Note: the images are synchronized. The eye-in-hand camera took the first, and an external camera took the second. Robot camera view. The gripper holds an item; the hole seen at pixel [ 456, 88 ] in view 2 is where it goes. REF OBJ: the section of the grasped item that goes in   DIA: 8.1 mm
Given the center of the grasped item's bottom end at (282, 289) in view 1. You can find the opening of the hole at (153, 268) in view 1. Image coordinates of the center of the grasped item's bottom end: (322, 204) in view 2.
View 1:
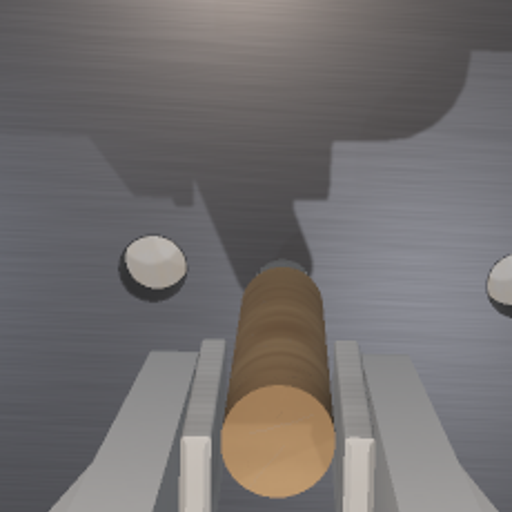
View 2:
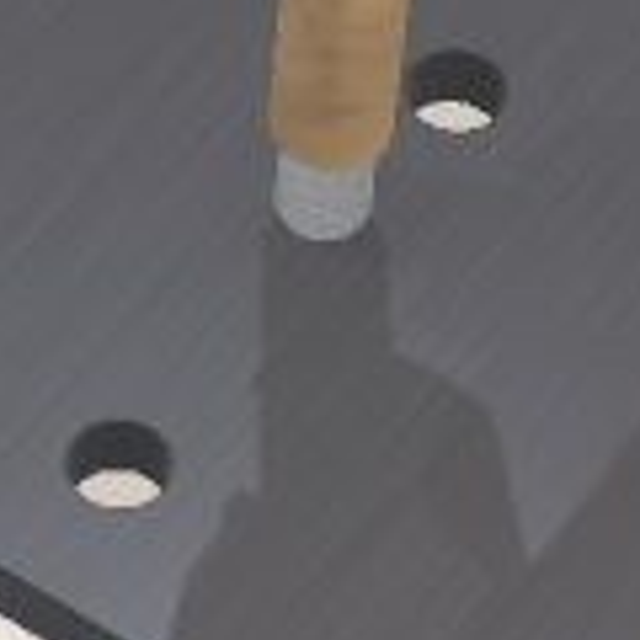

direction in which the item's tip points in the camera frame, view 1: [-0.06, -0.07, 1.00]
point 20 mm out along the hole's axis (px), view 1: (138, 305)
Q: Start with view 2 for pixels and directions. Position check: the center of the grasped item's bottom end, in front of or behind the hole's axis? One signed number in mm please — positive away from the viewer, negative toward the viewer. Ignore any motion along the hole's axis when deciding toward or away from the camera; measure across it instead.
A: -13.9
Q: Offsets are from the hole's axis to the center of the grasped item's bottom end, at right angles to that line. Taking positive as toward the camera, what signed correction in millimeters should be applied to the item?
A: -13.9 mm
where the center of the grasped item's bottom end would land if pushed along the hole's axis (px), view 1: (282, 288)
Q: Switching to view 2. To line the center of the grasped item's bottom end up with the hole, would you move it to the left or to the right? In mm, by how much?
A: right, 10.5 mm
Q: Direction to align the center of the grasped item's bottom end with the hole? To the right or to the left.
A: right
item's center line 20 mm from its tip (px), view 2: (338, 52)
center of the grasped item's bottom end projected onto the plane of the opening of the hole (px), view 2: (322, 206)
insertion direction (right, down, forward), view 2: [-0.05, 0.52, 0.85]
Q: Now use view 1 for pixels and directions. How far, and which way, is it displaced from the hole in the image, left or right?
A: 17.2 mm right
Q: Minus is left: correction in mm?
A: -17.2 mm
